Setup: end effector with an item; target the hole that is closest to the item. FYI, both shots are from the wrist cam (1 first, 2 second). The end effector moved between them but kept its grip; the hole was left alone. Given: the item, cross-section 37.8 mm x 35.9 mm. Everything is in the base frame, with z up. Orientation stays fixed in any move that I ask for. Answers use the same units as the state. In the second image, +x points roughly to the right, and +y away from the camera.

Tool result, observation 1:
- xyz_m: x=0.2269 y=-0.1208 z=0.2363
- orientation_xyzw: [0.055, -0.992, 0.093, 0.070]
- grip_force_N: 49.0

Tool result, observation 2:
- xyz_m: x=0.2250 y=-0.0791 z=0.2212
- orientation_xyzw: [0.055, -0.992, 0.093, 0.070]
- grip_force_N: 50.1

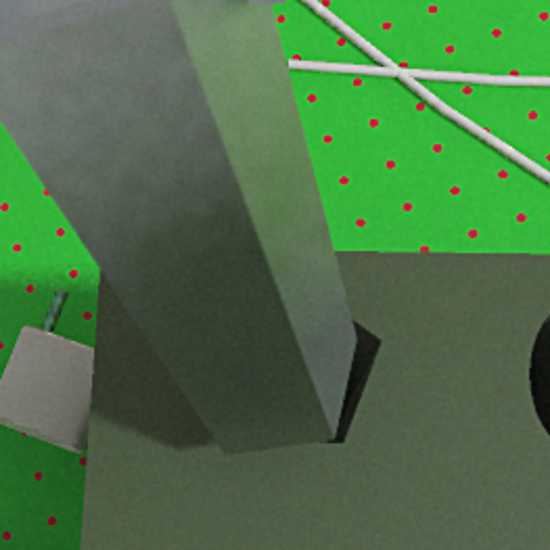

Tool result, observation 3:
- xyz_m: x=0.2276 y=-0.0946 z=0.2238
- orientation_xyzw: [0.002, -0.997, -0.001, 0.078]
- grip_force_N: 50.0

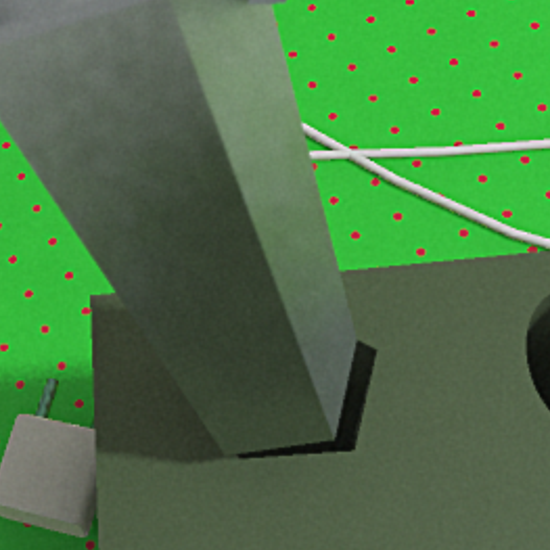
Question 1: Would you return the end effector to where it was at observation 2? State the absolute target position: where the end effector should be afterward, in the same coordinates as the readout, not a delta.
x=0.2250 y=-0.0791 z=0.2212

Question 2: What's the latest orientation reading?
[0.002, -0.997, -0.001, 0.078]
